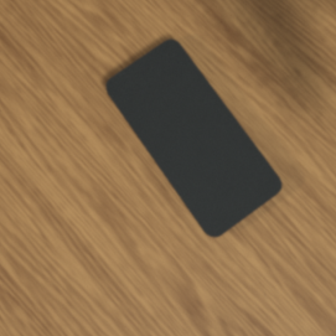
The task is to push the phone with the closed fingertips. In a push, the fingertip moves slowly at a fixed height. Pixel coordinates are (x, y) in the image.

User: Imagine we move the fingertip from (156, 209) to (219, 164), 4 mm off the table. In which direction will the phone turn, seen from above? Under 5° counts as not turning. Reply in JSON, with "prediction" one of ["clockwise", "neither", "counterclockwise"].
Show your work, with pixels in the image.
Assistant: In the image, it goes mostly right.
The center of mass is at (191, 135).
The push's line passes below the center of mass.
Pushing right, below the center of mass, turns it counterclockwise.
Answer: {"prediction": "counterclockwise"}
